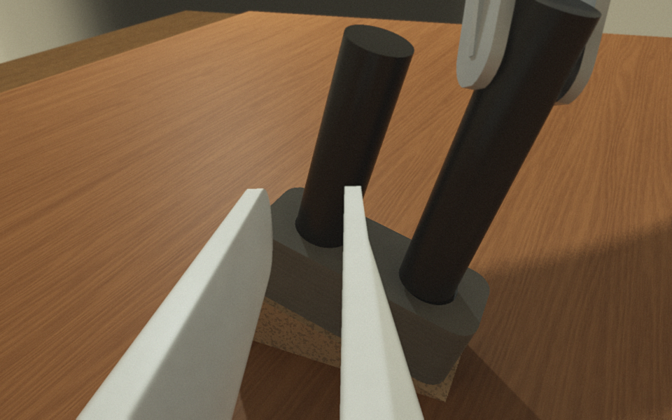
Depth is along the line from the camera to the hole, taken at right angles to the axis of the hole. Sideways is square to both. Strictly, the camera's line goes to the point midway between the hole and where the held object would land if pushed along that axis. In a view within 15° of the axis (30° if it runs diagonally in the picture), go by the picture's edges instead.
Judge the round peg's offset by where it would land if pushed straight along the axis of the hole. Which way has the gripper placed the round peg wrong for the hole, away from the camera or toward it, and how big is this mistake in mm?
Toward the camera, 1.6 mm.

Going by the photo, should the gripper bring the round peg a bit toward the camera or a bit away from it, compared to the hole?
A bit away from the camera, 1.6 mm.

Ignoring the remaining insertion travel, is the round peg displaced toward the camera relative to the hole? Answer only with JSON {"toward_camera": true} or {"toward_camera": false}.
{"toward_camera": true}

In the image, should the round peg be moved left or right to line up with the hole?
Right

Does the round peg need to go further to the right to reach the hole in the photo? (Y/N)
Y

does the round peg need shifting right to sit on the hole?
yes
